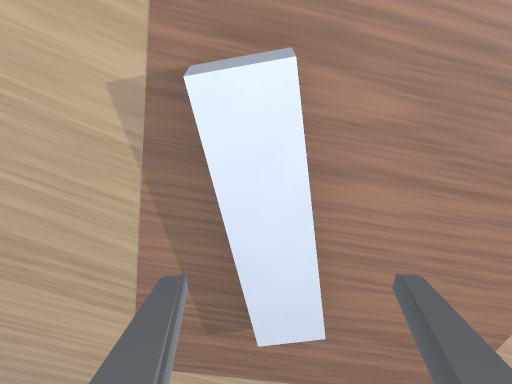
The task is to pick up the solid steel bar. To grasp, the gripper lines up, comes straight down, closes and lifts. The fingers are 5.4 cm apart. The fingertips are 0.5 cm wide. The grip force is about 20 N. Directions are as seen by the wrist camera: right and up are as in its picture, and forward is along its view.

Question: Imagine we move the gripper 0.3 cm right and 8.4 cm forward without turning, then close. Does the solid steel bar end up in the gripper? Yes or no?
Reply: No
